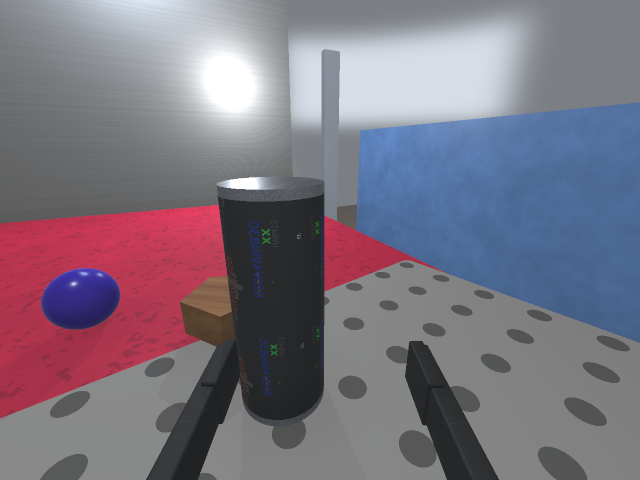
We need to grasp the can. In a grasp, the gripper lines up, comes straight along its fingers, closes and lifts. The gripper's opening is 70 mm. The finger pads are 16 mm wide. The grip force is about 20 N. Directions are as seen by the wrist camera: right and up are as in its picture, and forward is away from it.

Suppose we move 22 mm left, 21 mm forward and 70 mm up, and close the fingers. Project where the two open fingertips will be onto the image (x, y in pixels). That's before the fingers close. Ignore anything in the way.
[206, 197] and [348, 197]

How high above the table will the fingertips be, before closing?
127 mm

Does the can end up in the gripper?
Yes

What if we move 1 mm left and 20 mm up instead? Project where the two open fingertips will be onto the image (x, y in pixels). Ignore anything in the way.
[236, 311] and [404, 311]

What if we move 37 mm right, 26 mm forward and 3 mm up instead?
[324, 329] and [461, 329]

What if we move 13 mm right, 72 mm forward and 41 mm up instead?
[288, 251] and [391, 251]
